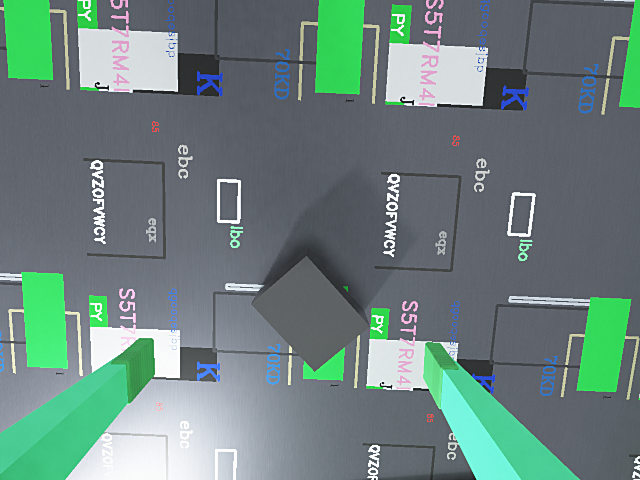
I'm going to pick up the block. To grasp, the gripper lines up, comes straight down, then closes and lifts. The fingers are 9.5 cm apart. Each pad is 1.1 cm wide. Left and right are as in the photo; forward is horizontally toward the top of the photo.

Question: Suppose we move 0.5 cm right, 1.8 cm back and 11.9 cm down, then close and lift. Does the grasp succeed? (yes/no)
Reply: yes

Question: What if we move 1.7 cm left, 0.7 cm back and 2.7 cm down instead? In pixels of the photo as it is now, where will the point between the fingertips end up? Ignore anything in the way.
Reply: (254, 344)

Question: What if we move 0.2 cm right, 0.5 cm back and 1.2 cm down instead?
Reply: (297, 355)

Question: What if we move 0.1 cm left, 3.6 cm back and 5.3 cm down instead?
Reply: (296, 380)

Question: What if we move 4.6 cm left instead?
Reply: (159, 358)
